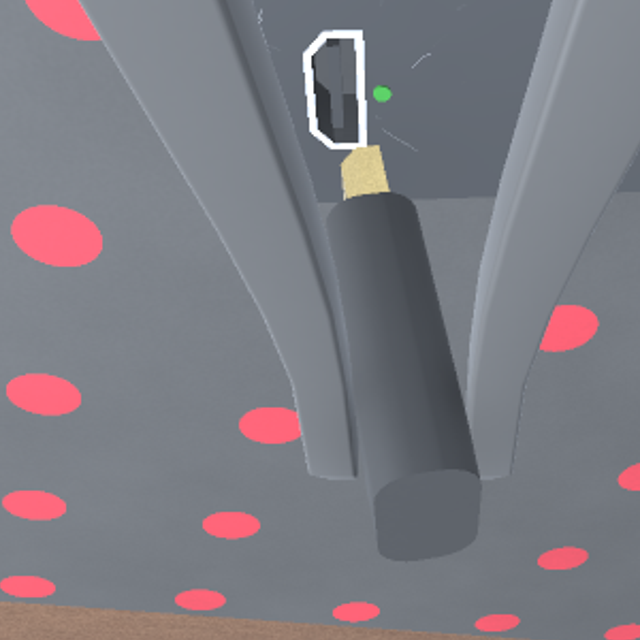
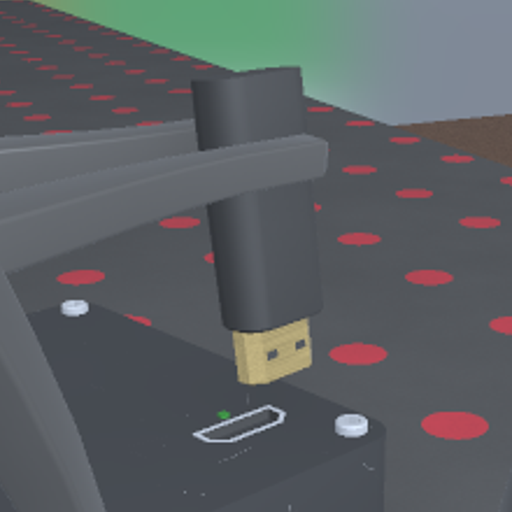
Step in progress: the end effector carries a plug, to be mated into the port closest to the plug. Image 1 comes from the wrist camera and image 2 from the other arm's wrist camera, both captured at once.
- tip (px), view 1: (362, 192)
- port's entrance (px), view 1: (335, 93)
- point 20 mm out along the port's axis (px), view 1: (339, 220)
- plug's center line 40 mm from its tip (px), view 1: (419, 476)
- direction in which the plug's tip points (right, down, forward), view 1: [-0.17, -0.81, 0.56]
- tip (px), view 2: (280, 372)
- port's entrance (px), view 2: (244, 425)
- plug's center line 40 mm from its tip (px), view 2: (250, 108)
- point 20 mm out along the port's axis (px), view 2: (237, 303)
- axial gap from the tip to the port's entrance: 0.54 cm
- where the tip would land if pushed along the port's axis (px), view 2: (281, 403)
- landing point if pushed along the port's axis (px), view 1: (360, 161)
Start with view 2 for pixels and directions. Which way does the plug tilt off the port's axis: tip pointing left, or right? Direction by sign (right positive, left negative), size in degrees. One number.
4
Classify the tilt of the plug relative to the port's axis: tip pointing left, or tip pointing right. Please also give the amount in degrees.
right, 4 degrees
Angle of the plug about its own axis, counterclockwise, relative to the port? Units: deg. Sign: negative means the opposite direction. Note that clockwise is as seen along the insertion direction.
1
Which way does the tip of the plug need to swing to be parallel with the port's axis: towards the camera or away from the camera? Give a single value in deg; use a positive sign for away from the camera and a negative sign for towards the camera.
4
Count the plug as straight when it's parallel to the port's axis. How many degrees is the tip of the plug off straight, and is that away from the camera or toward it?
4°, toward the camera
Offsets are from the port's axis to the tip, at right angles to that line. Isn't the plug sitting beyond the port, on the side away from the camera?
Yes
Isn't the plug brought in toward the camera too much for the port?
No
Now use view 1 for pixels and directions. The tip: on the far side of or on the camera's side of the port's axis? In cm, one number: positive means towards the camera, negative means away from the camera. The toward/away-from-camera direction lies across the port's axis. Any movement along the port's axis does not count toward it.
-1.00
